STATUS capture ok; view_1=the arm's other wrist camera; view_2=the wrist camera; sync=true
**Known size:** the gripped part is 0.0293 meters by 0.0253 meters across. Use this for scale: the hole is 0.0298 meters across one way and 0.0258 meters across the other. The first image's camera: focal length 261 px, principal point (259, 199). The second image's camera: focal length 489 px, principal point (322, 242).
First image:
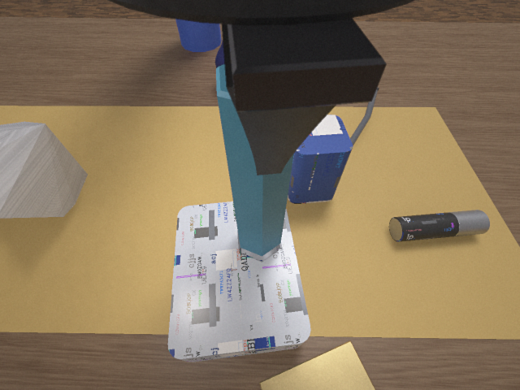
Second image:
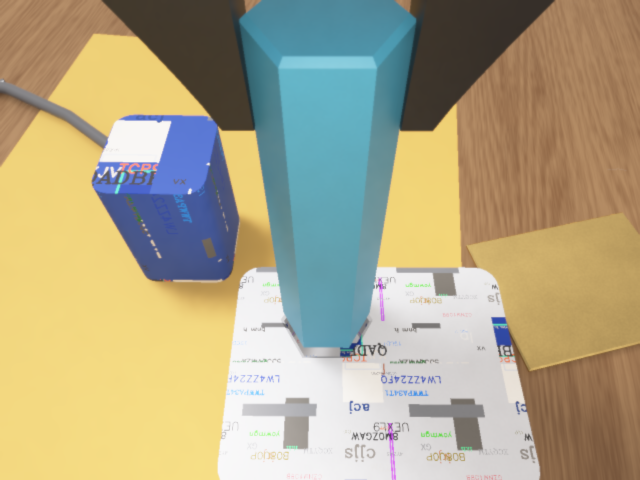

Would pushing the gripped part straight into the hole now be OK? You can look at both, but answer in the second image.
Yes. It's lined up and straight, so slide it straight in.

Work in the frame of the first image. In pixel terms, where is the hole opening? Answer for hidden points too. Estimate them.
(259, 239)

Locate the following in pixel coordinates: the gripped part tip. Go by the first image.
(259, 235)

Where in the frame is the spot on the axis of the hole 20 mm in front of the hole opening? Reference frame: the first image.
(259, 223)

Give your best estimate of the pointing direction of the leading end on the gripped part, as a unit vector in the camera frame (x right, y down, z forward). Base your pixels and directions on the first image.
[0.01, 0.57, 0.82]

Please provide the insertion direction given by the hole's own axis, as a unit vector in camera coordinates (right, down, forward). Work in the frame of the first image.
[0.01, 0.57, 0.82]

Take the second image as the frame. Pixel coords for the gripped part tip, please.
(326, 313)

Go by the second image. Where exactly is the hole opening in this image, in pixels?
(326, 319)

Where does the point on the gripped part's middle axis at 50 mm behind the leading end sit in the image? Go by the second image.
(326, 225)

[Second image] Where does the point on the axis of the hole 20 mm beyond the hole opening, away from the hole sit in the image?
(326, 291)

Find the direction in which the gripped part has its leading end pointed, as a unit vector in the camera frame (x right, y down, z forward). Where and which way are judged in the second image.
[0.00, 0.57, 0.82]

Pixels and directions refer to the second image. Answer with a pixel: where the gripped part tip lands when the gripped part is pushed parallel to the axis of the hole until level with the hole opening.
(326, 319)

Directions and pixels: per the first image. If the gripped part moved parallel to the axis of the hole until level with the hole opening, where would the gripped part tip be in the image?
(259, 238)
